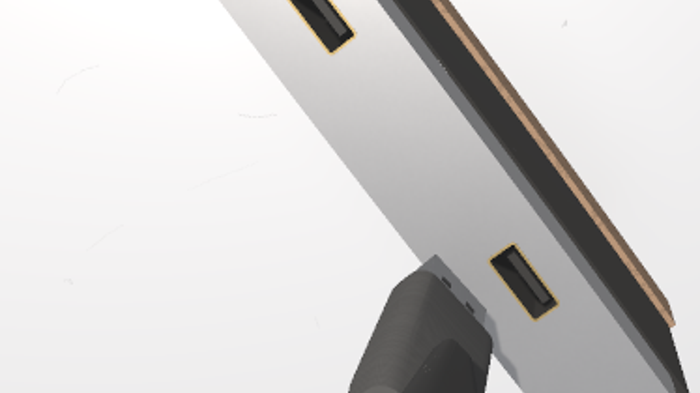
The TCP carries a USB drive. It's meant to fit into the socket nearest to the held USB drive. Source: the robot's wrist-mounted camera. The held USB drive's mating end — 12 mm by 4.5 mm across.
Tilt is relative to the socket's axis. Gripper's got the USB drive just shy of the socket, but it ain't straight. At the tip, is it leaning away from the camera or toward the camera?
Toward
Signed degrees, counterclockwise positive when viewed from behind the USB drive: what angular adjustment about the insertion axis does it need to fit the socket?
-4
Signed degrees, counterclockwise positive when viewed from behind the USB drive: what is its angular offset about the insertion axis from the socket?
+4
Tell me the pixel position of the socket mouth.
(524, 282)
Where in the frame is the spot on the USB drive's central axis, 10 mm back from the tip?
(443, 315)
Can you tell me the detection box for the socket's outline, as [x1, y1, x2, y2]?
[489, 243, 558, 320]
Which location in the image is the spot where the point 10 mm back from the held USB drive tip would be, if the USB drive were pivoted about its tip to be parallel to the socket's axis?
(444, 311)
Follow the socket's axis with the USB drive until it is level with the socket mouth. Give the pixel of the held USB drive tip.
(455, 278)
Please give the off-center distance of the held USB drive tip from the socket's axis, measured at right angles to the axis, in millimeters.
11.0
